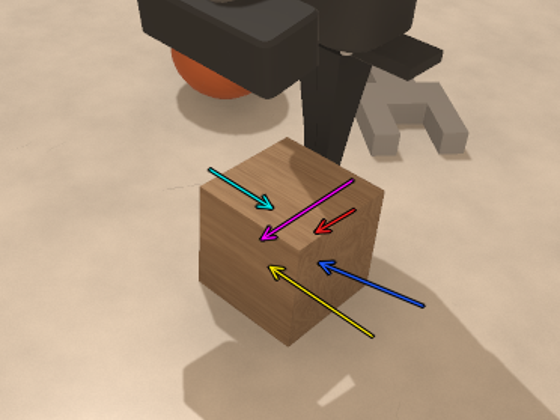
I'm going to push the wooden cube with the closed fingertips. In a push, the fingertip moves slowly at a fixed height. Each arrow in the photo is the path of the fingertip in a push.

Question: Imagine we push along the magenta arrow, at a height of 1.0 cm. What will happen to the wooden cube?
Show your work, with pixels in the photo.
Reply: The push goes from (352, 180) to (262, 238).
In the photo, it goes mostly left.
The center of mass is at (287, 238). Projected to the push's height, it's at (284, 267).
The push's line passes above the center of mass.
Pushing left, above the center of mass, turns it counterclockwise.
Answer: It slides, and turns counterclockwise by about 25° (seen from above).
